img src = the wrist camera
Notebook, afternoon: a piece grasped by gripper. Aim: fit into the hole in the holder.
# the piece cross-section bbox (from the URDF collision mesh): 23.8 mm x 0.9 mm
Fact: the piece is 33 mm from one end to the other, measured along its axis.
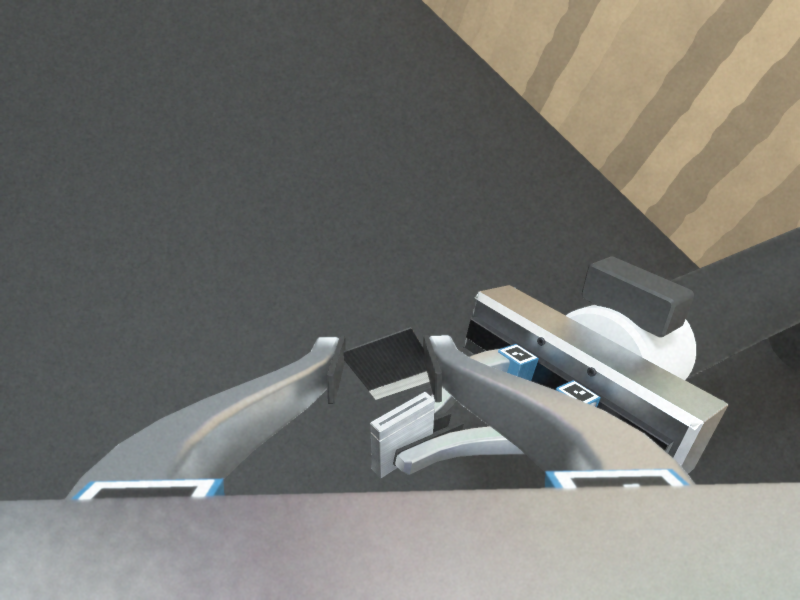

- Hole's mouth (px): [403, 410]
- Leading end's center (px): [411, 393]
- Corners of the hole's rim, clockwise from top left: [378, 422], [424, 396], [427, 398], [380, 425]
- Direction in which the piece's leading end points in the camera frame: [0.35, 0.61, 0.72]
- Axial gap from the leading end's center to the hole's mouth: 29.8 mm
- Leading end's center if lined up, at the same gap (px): [404, 354]
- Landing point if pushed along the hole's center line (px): [409, 451]

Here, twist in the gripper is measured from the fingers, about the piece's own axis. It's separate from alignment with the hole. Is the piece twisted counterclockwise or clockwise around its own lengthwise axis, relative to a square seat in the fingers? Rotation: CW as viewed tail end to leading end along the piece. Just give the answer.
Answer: Counterclockwise

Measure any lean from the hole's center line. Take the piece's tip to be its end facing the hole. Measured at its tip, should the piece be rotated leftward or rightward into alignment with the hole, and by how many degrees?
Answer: Leftward, 20°

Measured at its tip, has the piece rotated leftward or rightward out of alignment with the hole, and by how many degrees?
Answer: Rightward, 20°

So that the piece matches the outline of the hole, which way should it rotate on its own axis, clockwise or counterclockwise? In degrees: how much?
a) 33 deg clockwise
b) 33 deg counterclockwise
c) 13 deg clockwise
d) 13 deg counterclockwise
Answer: b

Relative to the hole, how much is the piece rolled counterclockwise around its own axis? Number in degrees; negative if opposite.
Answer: -33

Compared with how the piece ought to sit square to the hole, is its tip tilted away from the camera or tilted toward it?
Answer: Away from the camera

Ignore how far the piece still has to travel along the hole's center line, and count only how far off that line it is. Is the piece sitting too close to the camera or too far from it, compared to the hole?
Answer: Too close

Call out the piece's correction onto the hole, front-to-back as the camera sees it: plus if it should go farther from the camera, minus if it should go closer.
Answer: +21.7 mm
